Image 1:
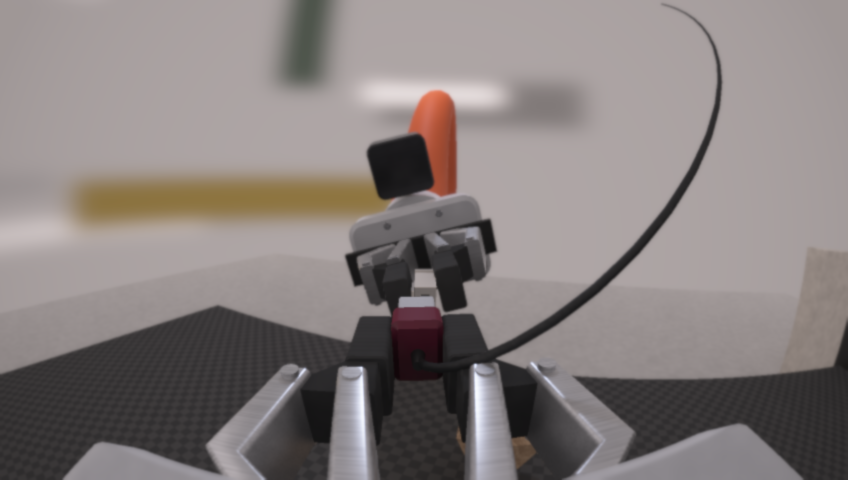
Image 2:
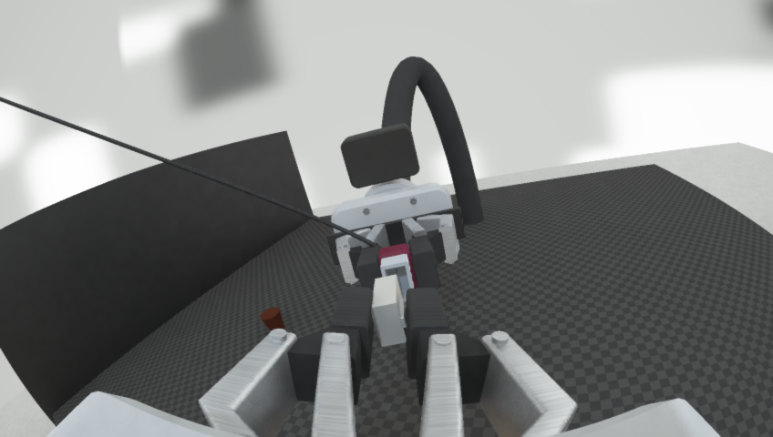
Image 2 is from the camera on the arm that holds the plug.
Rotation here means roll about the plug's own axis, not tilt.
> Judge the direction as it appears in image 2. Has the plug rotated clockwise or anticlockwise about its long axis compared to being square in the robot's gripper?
Anticlockwise

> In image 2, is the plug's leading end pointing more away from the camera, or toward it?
Away

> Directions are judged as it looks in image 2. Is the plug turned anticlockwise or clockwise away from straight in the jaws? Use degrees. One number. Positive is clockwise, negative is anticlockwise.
-14.4
